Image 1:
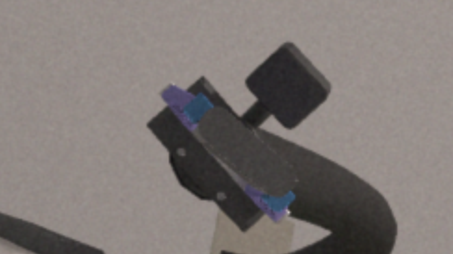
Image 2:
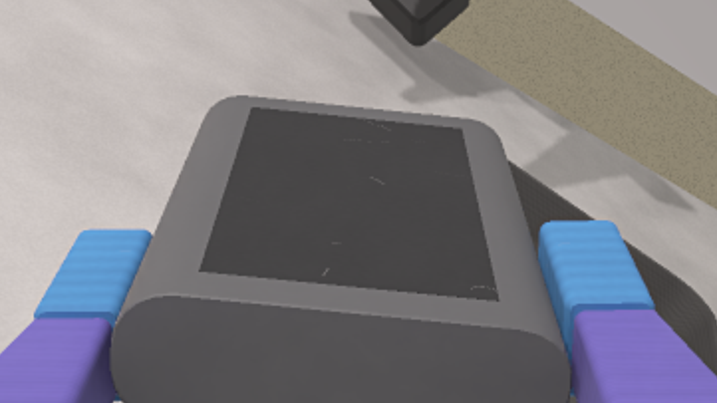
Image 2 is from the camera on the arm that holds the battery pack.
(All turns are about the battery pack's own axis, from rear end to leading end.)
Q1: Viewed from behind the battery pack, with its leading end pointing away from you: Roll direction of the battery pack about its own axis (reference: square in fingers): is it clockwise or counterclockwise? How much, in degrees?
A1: clockwise, 7°

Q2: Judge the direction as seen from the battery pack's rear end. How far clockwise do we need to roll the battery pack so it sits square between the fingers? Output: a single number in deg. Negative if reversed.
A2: -7
